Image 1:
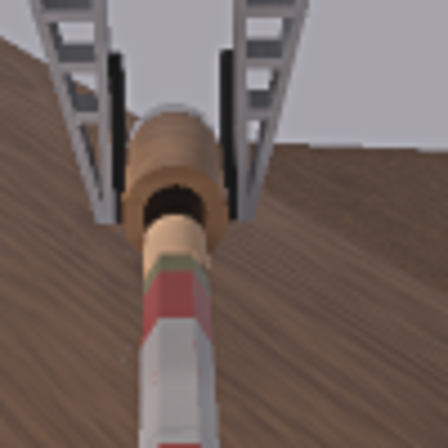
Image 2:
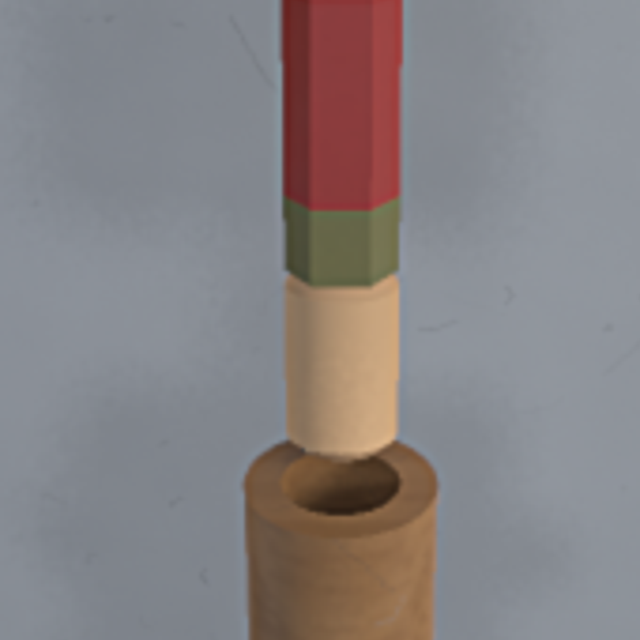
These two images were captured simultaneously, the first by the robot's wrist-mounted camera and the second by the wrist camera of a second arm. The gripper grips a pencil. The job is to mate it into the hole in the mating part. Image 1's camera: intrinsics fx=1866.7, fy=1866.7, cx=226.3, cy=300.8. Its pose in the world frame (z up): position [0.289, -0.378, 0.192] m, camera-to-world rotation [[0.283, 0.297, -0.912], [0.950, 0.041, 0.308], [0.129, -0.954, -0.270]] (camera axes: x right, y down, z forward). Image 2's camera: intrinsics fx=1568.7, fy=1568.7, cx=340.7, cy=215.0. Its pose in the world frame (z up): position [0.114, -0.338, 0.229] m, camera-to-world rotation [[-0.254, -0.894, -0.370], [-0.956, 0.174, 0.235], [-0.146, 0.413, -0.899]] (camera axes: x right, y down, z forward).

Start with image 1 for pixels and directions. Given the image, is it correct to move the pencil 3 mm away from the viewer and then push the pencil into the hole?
Not yet. That move goes the wrong way. Tilt the pencil's back end 6 degrees toward the viewer, pivoting on its leading end. Move the pencil 3 mm toward the viewer. Then slide it straight in.
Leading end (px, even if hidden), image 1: (175, 241)
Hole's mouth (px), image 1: (175, 216)
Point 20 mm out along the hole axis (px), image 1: (176, 257)
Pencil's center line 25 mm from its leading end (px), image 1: (176, 315)
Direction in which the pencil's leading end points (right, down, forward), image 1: [-0.03, -0.39, 0.92]
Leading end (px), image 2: (341, 441)
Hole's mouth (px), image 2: (340, 481)
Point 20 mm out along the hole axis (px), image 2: (340, 231)
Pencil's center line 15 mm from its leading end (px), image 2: (341, 251)
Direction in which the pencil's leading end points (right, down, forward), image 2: [0.00, 0.95, 0.30]
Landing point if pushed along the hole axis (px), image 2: (341, 458)
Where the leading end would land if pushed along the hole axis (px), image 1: (175, 238)

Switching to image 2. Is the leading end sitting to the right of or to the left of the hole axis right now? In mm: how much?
0 mm

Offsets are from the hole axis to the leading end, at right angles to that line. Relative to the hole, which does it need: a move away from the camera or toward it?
toward

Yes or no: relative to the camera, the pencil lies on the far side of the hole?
Yes

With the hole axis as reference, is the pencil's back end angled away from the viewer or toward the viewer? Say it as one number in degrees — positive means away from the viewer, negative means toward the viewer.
6

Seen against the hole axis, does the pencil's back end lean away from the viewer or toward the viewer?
Away
